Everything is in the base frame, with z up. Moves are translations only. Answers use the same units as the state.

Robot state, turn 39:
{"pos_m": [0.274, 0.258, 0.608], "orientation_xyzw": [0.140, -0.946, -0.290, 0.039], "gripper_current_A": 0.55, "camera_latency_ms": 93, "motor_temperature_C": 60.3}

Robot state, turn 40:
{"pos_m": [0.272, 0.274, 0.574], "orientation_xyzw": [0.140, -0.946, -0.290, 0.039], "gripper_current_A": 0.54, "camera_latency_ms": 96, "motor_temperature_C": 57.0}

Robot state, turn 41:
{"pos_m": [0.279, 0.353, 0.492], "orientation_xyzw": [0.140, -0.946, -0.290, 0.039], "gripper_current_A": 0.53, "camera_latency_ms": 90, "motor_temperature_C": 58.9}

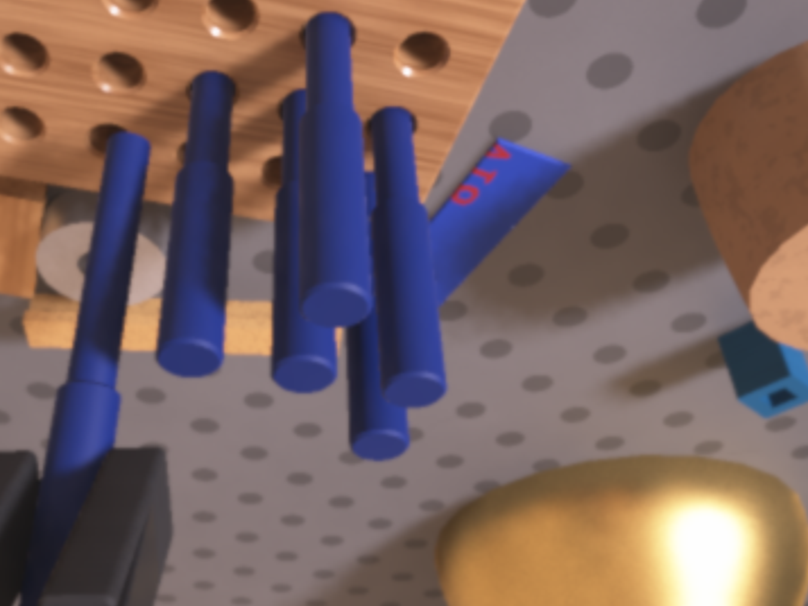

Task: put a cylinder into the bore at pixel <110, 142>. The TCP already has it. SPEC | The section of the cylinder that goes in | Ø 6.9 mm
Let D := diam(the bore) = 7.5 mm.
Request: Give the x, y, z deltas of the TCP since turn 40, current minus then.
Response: [0.007, 0.079, -0.082]

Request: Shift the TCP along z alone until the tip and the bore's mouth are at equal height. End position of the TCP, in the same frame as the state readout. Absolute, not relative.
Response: [0.279, 0.353, 0.481]
